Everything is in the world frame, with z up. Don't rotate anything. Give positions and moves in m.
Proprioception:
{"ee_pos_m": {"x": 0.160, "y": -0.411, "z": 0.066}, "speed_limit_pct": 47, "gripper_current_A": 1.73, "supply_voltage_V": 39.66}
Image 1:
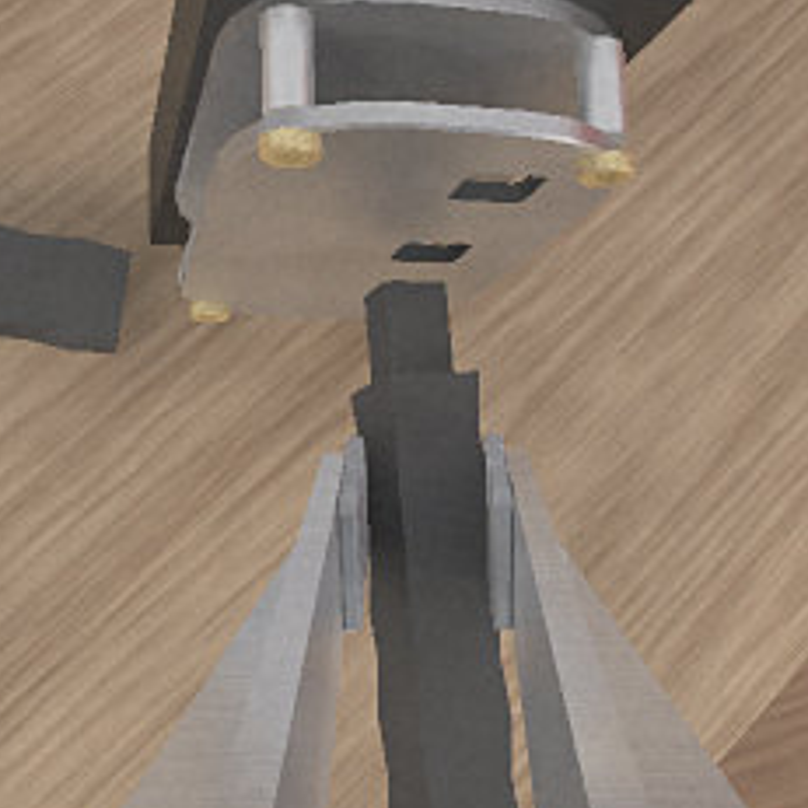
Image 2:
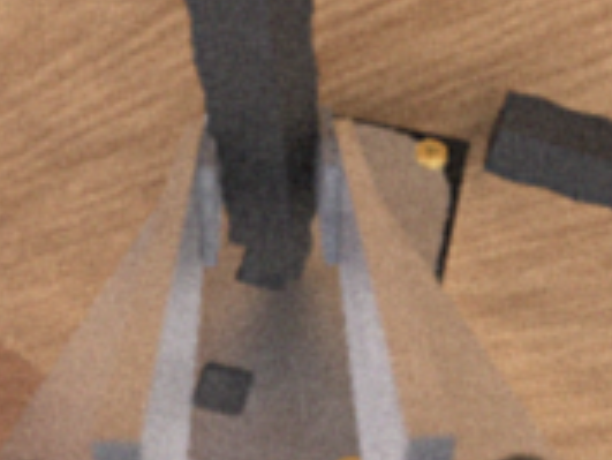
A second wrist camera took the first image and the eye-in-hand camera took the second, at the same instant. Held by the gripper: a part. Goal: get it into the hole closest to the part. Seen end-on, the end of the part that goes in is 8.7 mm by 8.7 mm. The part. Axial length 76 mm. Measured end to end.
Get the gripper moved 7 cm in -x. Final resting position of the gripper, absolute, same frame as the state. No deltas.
{"x": 0.090, "y": -0.411, "z": 0.066}
